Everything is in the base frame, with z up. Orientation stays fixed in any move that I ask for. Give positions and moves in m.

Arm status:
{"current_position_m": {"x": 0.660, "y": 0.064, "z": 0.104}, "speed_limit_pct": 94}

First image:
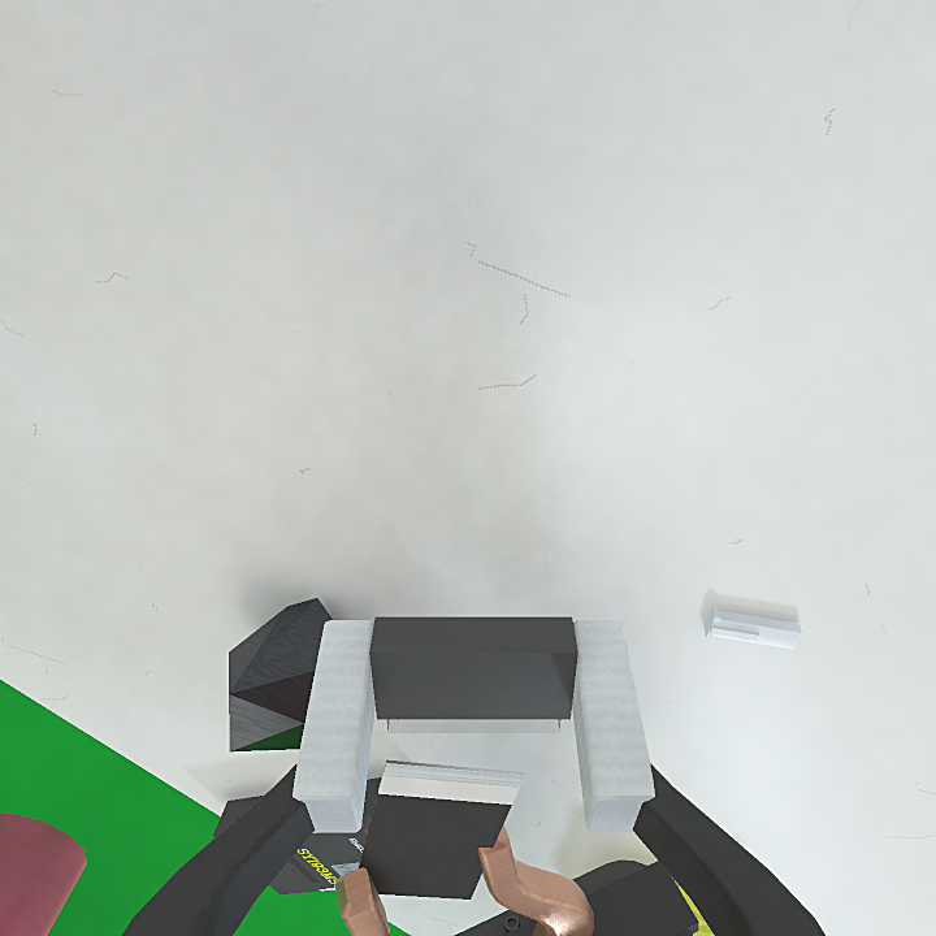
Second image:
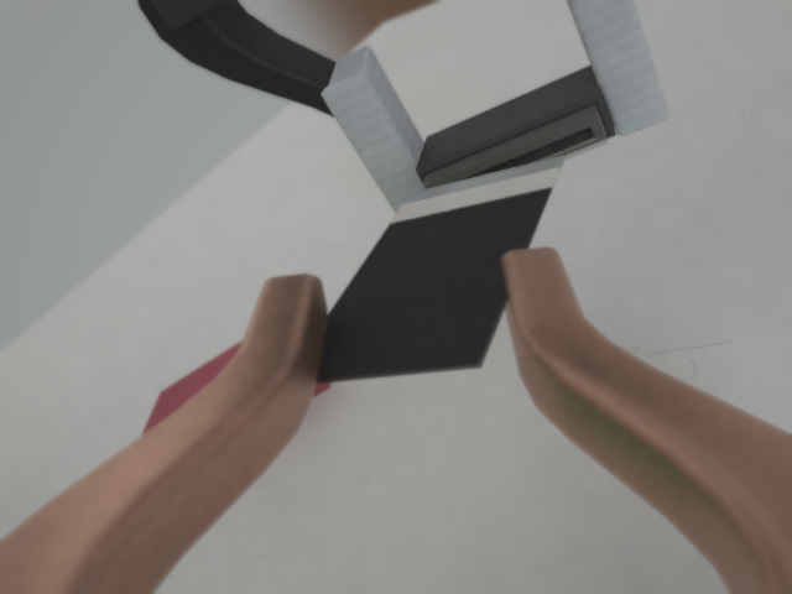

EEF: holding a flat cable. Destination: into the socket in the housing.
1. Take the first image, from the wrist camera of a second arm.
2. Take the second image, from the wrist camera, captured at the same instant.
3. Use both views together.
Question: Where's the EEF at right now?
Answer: {"x": 0.660, "y": 0.064, "z": 0.104}
